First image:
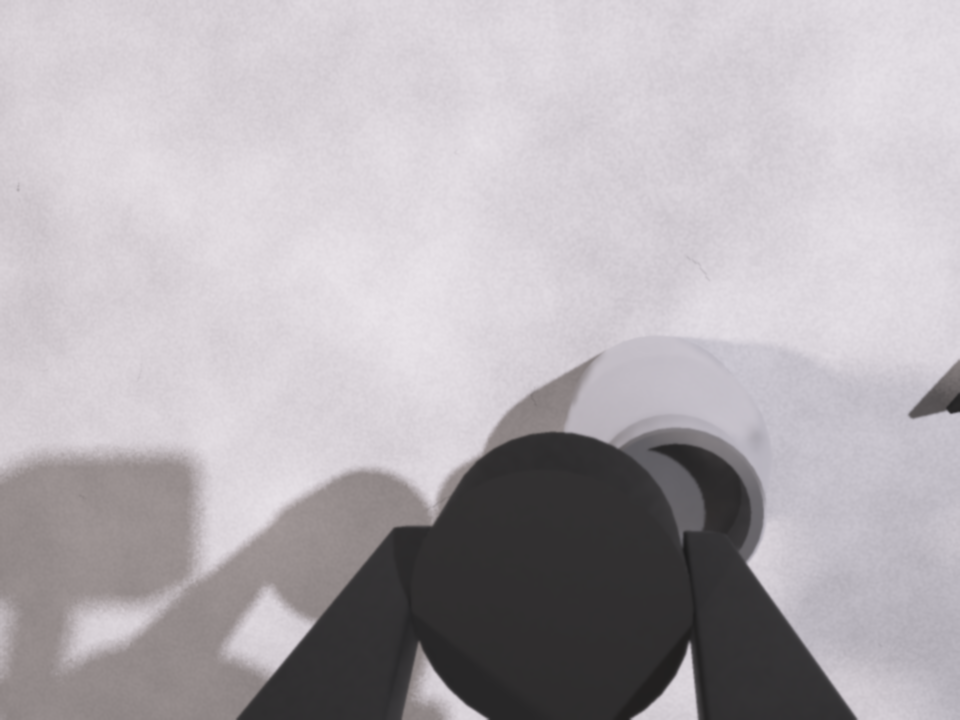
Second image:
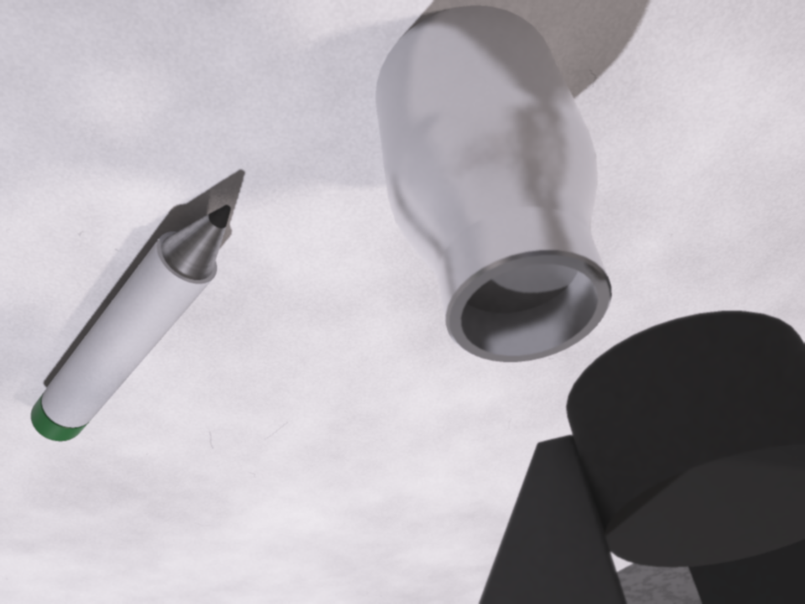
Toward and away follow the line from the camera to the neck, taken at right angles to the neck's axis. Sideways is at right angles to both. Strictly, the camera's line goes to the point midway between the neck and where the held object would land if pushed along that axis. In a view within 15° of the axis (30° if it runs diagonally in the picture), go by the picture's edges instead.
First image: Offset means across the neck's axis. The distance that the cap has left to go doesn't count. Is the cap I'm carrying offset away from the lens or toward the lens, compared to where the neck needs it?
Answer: It's offset toward the lens.
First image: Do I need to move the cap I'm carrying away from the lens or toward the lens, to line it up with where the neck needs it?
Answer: I need to move it away from the lens.
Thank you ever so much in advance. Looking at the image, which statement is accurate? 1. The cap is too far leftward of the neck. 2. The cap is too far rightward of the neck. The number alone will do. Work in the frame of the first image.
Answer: 1
